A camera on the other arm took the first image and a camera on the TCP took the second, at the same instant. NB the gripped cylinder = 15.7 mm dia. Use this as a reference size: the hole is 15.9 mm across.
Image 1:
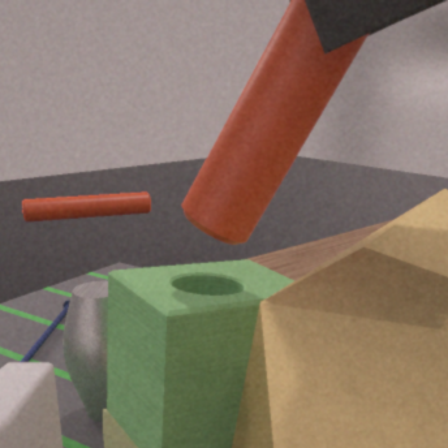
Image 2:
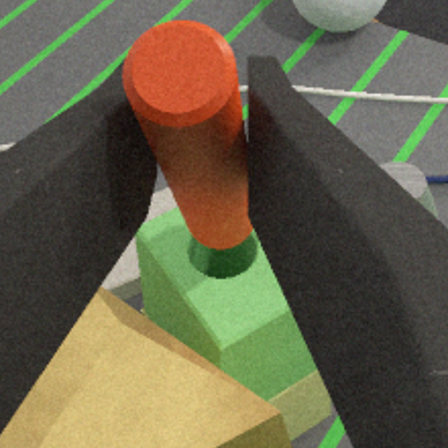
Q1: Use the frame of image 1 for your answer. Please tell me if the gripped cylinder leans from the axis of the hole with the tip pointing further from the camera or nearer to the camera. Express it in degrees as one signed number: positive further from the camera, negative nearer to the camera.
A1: 4

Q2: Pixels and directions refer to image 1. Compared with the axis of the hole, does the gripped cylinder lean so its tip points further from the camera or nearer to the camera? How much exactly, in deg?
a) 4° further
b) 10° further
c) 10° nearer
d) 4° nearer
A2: a

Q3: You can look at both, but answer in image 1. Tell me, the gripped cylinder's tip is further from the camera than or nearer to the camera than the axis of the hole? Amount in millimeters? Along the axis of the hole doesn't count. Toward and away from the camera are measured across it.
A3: Further, 0.1 mm

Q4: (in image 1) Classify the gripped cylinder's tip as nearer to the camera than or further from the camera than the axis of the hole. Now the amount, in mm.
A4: Further, 0.1 mm

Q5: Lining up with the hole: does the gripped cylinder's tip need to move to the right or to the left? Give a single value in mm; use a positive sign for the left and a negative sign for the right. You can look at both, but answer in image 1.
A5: 0.0

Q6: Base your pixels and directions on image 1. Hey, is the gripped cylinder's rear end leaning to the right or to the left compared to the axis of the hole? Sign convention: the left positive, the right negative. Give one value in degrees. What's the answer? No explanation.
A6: -25

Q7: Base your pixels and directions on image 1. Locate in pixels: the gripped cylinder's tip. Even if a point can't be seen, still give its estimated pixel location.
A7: (211, 228)

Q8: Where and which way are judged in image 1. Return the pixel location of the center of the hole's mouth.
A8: (208, 283)

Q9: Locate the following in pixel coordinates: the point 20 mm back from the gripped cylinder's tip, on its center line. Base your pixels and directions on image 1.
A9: (259, 143)

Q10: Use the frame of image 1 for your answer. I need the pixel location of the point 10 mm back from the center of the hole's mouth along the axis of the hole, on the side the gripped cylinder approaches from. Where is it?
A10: (211, 238)

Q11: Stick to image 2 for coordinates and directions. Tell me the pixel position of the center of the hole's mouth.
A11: (222, 247)

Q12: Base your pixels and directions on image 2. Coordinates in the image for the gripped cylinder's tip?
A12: (221, 214)

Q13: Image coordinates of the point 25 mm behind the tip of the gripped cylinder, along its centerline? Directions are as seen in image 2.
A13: (213, 186)

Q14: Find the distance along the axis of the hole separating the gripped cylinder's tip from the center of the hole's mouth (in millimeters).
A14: 12.2 mm

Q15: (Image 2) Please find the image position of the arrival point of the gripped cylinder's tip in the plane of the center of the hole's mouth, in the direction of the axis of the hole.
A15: (222, 247)

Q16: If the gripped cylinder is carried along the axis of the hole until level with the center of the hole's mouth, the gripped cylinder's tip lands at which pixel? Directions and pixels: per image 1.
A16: (208, 283)

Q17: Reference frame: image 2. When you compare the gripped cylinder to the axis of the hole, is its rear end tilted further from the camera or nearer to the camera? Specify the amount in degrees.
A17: Nearer, 25°

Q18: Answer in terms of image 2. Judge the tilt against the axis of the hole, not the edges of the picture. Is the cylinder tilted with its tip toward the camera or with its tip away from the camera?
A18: It's tilted 25° with its tip away from the camera.
